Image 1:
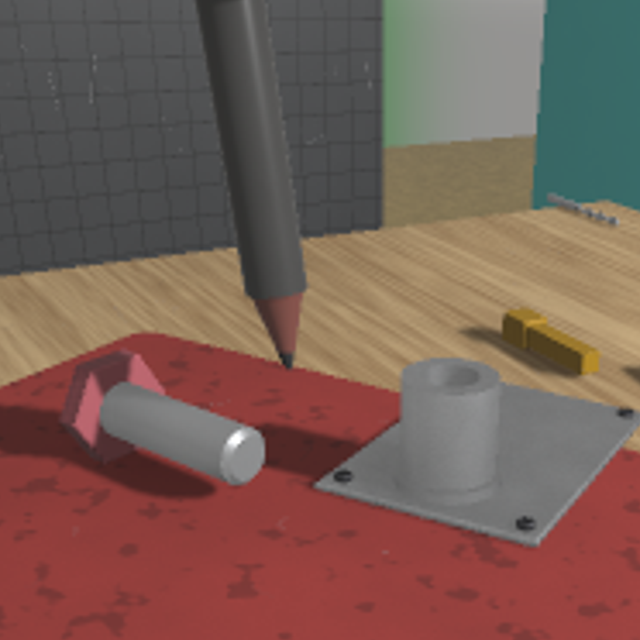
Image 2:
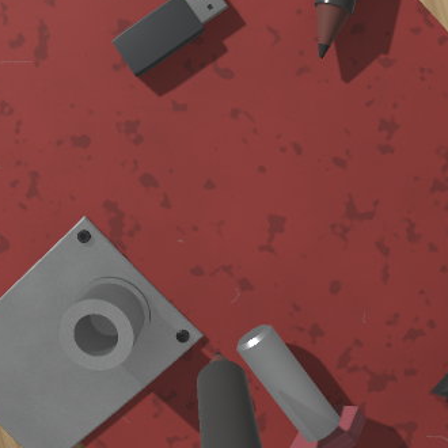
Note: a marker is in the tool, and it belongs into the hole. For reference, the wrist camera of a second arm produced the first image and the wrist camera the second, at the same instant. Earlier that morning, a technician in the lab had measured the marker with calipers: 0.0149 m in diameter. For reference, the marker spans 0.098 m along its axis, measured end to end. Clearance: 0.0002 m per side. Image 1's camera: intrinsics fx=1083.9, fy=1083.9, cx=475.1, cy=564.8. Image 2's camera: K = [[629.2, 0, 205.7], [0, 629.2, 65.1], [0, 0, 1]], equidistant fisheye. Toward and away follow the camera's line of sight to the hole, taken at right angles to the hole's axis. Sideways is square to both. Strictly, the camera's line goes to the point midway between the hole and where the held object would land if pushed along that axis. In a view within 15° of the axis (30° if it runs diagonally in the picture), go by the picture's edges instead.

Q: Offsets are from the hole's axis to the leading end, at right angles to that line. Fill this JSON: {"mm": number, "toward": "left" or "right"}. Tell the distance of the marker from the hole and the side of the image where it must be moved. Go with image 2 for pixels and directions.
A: {"mm": 39.8, "toward": "left"}

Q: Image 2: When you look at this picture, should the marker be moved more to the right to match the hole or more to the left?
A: left

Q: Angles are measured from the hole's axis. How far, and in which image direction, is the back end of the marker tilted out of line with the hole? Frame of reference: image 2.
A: 7° to the right

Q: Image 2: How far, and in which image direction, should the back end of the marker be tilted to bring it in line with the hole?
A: 7° to the left

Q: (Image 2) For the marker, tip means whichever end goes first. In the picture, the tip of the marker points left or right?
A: left

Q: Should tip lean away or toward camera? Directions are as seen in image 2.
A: away
